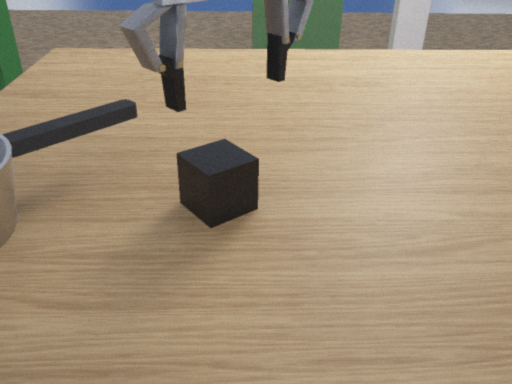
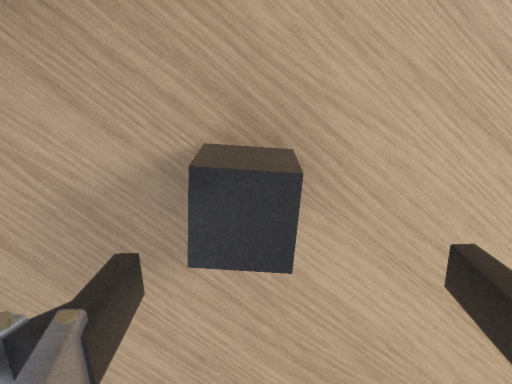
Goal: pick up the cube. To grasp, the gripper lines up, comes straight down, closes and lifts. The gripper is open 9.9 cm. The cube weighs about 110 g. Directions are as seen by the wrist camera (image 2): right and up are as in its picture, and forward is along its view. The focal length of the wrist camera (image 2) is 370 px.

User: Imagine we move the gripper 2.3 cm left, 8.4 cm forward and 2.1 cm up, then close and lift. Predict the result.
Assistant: It's held firmly, and lifts cleanly.

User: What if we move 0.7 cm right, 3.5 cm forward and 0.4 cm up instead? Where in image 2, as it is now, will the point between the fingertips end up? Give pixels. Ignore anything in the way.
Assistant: [302, 242]

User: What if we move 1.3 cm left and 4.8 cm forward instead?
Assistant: [254, 248]

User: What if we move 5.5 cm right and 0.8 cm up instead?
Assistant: [464, 245]

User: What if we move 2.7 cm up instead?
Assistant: [293, 187]
